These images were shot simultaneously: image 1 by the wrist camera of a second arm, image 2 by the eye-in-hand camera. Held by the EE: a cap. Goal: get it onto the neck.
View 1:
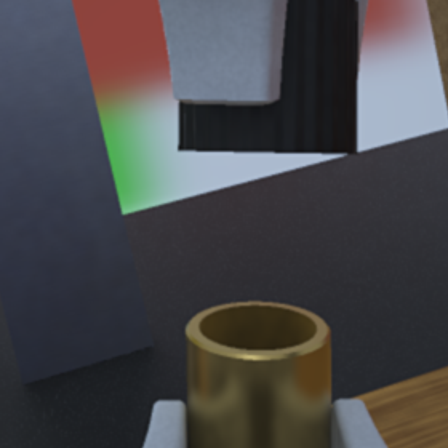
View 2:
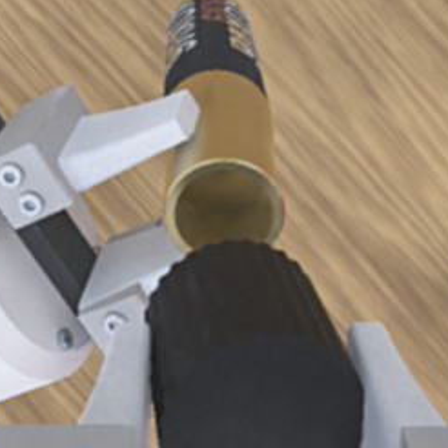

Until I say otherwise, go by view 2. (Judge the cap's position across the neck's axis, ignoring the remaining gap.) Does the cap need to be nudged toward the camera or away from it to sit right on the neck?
Toward it
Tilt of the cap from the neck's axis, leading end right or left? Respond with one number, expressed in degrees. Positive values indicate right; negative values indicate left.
-8
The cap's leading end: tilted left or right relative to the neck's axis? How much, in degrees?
8° left
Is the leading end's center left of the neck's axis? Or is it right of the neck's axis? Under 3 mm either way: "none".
none
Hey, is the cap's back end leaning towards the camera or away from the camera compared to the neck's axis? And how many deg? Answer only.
2° towards
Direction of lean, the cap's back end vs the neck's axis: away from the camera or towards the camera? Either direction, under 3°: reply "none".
none
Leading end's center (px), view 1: (266, 152)
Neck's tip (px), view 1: (257, 326)
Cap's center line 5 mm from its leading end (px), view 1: (266, 123)
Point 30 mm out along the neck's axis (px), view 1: (255, 155)
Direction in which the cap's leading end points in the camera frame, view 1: [-0.02, 1.00, -0.06]
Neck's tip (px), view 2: (224, 215)
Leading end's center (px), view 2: (231, 319)
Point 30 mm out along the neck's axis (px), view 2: (231, 306)
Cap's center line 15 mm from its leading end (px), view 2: (249, 379)
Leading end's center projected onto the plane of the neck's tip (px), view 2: (223, 224)
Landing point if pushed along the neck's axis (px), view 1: (268, 328)
